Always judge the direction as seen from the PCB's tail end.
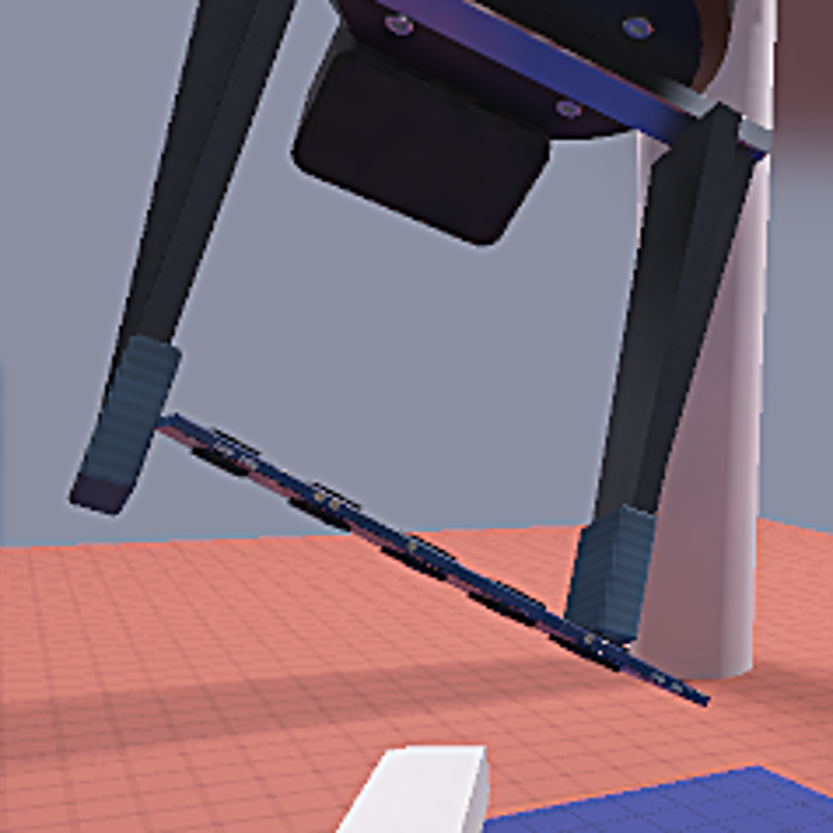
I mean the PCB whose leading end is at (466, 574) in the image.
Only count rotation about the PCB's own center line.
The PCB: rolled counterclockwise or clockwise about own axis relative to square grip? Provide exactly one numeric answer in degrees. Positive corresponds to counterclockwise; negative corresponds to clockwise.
+10
